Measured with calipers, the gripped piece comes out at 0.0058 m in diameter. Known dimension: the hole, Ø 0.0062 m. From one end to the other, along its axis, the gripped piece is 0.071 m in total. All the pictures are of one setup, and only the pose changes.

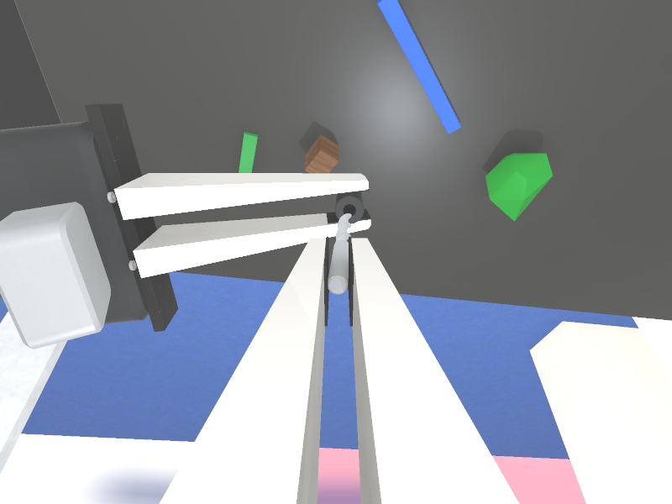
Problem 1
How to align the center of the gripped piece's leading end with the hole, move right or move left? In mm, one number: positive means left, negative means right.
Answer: -1.7
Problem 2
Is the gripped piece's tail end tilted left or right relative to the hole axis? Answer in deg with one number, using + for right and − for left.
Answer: -1.5
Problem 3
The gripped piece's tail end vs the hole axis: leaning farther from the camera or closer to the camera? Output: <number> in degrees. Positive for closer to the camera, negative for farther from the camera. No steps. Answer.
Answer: 1.4
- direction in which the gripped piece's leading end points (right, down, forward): [0.06, -0.36, 0.93]
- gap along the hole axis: 10.9 mm

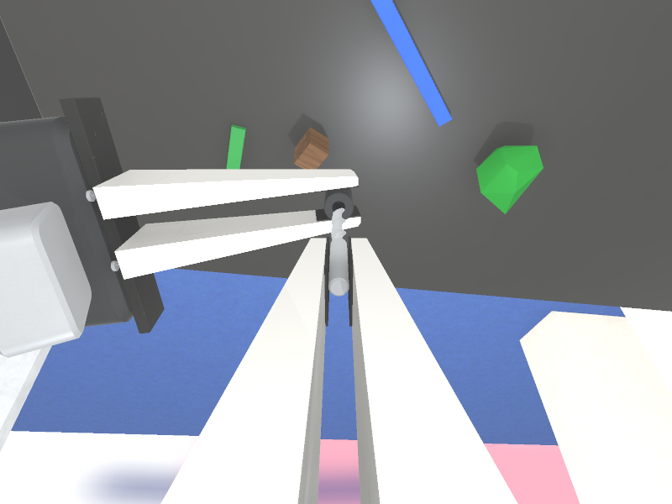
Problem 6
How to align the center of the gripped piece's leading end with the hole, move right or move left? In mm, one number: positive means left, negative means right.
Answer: 0.0
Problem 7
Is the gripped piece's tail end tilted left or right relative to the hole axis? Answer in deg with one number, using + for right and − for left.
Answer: 0.0
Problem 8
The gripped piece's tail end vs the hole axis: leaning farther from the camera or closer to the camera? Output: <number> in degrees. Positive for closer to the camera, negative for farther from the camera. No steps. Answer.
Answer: 0.0
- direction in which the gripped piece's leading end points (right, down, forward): [0.01, -0.40, 0.92]
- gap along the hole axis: 6.4 mm

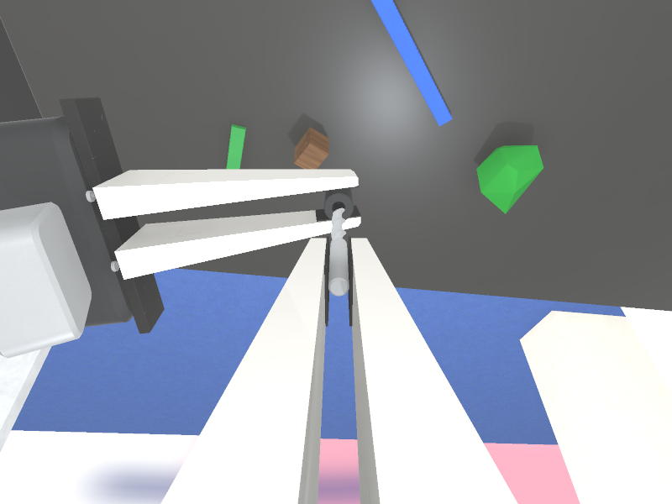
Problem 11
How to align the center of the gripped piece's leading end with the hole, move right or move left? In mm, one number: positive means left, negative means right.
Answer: 0.0
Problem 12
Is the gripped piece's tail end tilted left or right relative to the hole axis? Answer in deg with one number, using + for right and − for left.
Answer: 0.0
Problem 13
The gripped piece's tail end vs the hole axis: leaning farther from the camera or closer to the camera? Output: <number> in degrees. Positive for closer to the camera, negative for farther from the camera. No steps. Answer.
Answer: 0.1
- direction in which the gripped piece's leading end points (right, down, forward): [0.01, -0.40, 0.92]
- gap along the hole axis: 6.2 mm

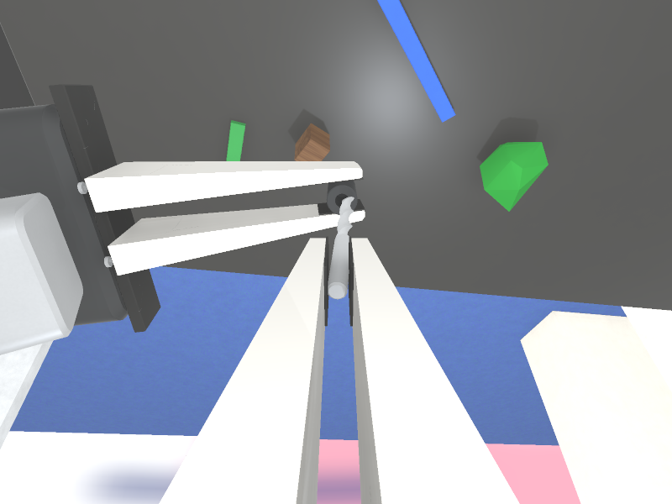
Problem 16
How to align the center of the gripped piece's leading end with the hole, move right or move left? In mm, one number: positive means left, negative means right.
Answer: 2.6
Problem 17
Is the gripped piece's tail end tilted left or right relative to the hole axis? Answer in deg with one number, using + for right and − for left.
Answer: -4.0
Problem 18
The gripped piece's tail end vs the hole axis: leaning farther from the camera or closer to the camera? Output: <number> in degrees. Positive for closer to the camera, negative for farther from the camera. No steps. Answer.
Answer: -5.2
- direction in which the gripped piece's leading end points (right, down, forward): [0.08, -0.48, 0.87]
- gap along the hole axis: 0.4 mm

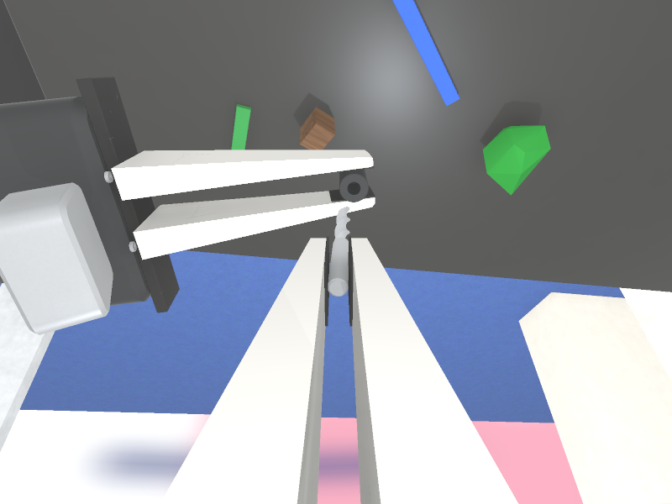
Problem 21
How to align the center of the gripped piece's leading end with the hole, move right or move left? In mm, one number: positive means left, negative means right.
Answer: -5.3
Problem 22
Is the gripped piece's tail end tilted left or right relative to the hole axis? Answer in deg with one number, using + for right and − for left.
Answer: -2.0
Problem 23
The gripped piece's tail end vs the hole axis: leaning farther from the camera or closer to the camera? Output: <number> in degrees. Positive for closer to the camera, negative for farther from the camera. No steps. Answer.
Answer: 2.2
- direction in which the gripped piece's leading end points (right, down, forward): [0.05, -0.41, 0.91]
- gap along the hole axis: 11.8 mm

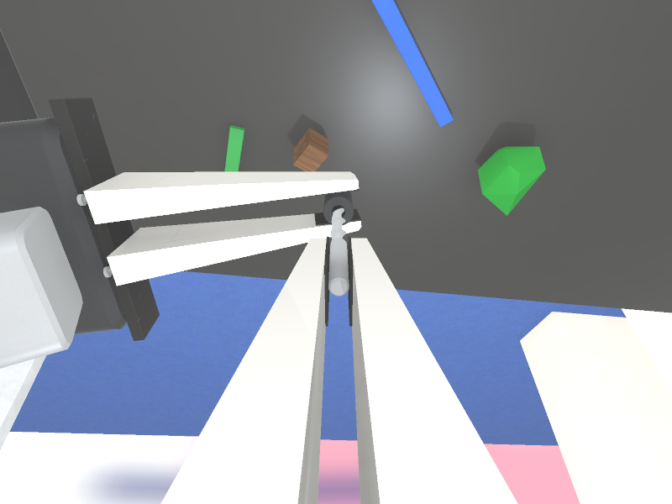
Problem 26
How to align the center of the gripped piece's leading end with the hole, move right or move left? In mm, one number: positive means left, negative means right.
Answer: 0.0
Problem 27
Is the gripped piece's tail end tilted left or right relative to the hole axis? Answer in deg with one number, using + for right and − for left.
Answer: 0.0
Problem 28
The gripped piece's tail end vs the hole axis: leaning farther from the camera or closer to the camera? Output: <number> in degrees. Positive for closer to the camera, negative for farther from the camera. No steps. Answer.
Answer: 0.0
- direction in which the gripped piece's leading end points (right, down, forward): [0.01, -0.40, 0.92]
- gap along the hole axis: 0.2 mm

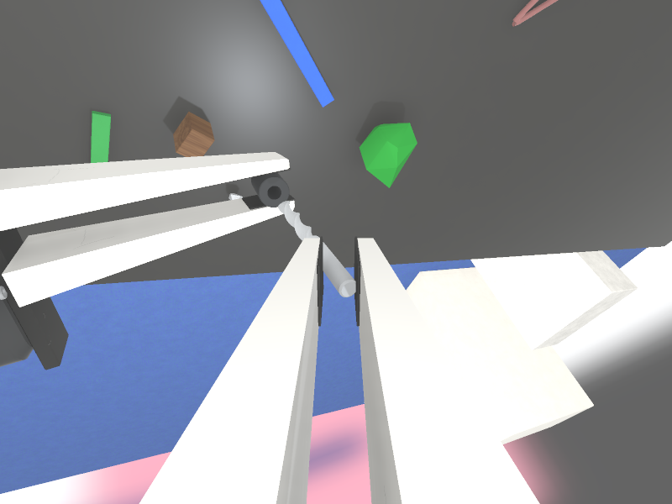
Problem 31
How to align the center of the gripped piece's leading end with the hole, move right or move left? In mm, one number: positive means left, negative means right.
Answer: 2.8
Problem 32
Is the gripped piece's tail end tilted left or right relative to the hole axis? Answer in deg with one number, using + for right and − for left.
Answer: 2.5
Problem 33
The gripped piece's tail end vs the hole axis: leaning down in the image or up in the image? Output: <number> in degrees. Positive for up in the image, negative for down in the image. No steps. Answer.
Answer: -2.4
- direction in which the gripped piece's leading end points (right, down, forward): [-0.36, -0.44, 0.82]
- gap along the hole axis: 5.7 mm

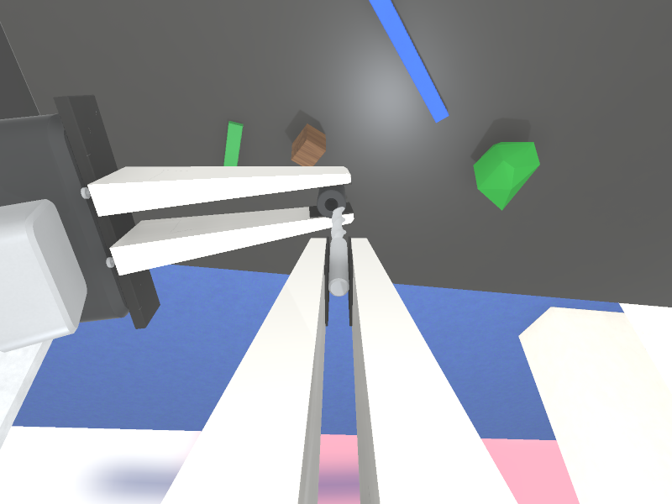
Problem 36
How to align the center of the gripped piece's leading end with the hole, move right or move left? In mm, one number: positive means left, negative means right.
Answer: 3.4
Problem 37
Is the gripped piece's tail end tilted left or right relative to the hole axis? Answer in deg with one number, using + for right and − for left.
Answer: 0.0
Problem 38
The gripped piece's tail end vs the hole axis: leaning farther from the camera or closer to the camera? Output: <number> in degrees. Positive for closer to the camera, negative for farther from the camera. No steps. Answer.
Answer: 0.0
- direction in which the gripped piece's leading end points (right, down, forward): [0.01, -0.41, 0.91]
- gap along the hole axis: 8.7 mm
